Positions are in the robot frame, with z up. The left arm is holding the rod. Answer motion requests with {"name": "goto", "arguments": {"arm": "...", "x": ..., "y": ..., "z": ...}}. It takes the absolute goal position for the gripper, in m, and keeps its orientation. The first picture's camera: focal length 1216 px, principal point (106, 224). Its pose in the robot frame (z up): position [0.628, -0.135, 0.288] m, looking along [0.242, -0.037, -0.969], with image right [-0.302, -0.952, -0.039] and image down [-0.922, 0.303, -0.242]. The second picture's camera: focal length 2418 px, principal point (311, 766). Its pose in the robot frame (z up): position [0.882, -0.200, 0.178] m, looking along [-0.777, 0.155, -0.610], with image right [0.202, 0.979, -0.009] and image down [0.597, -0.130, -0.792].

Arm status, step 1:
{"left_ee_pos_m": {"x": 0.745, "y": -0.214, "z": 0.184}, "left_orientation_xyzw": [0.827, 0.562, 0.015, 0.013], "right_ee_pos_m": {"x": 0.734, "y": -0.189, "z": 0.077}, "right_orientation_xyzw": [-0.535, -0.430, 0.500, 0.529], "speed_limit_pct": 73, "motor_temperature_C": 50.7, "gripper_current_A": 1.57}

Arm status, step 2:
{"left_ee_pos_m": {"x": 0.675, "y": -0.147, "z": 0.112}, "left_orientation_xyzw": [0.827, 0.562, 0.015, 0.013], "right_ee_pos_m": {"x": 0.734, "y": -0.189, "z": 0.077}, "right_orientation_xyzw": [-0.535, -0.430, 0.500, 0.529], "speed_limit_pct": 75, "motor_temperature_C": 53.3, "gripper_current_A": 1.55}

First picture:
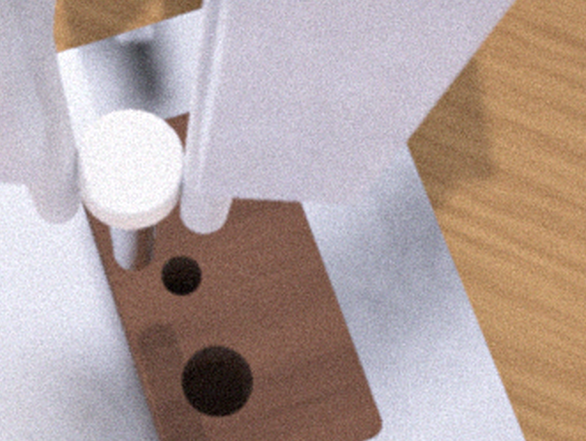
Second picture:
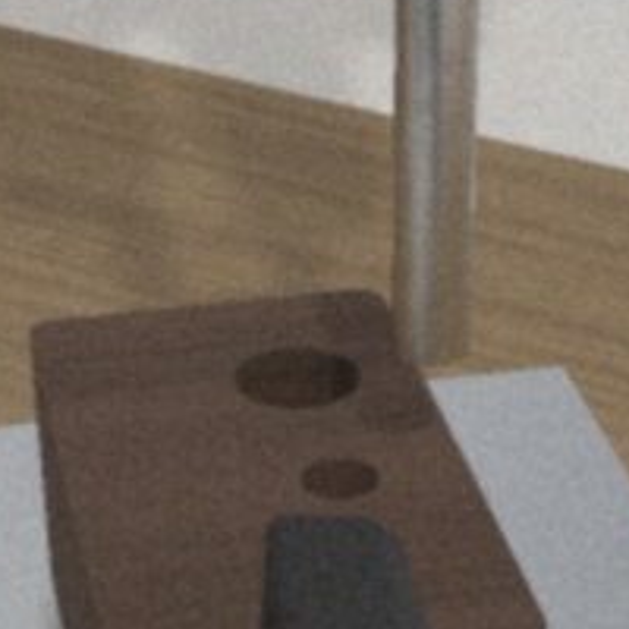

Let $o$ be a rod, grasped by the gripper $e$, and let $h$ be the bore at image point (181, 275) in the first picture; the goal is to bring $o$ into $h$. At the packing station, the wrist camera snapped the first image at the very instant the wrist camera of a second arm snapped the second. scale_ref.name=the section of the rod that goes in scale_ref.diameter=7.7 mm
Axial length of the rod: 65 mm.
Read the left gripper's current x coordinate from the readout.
0.675 m
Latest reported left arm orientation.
[0.827, 0.562, 0.015, 0.013]
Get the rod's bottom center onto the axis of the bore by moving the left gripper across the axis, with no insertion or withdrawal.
{"name": "goto", "arguments": {"arm": "left", "x": 0.671, "y": -0.155, "z": 0.112}}
